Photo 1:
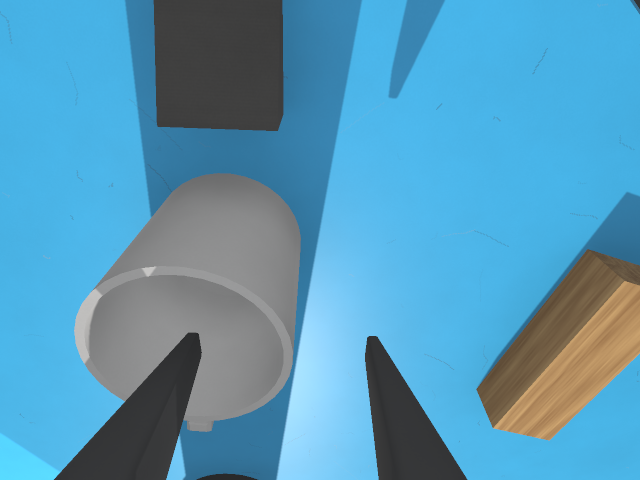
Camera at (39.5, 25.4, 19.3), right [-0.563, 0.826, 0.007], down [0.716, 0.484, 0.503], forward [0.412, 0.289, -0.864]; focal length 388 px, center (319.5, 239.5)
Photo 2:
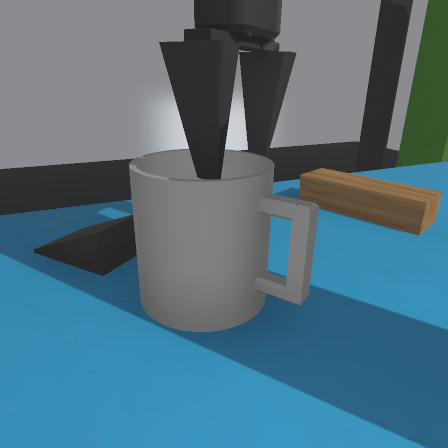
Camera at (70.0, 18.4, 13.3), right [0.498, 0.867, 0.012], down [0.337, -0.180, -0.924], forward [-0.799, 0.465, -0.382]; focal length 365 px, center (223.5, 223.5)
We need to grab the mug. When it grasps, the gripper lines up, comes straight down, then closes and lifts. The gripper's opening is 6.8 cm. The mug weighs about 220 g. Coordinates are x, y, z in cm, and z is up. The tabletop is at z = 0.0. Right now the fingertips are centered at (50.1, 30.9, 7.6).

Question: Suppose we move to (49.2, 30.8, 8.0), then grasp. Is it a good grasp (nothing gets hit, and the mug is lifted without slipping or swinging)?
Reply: Yes.

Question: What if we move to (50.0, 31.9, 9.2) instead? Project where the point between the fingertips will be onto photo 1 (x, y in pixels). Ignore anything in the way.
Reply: (304, 383)

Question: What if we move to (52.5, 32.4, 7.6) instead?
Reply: (283, 392)
